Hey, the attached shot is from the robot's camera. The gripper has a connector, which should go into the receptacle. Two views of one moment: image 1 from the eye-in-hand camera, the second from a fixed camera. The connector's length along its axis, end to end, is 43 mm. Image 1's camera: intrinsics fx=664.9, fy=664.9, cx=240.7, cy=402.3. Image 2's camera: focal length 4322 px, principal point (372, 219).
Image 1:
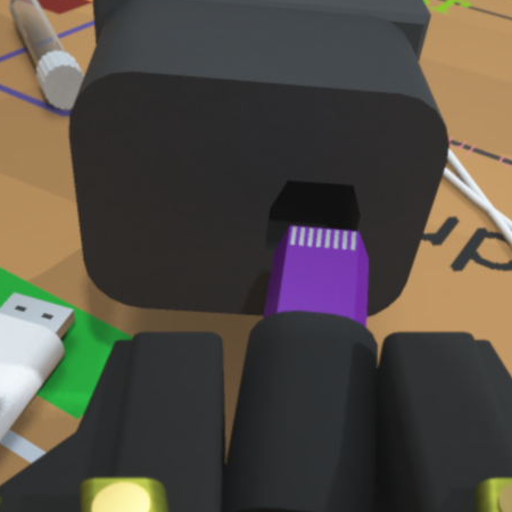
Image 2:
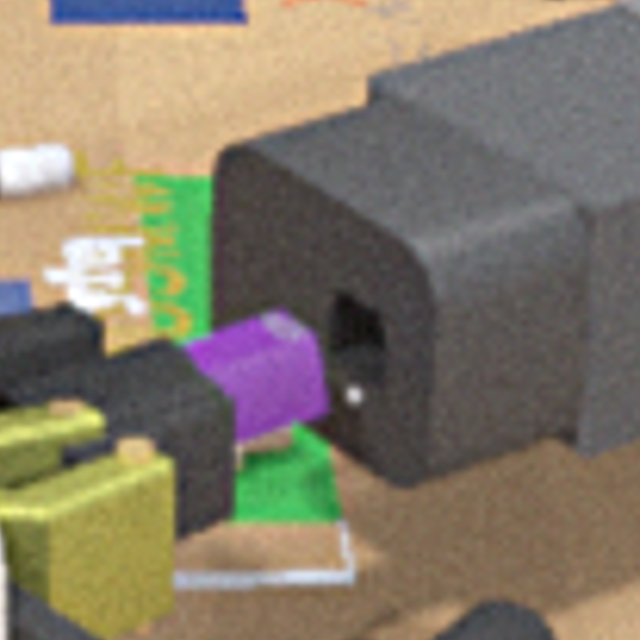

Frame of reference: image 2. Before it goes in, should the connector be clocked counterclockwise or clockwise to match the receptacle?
clockwise

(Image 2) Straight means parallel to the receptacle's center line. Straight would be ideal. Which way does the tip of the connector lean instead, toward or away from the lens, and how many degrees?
Toward the lens, 9°

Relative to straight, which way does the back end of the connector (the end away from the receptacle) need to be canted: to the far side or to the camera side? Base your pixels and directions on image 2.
Camera side
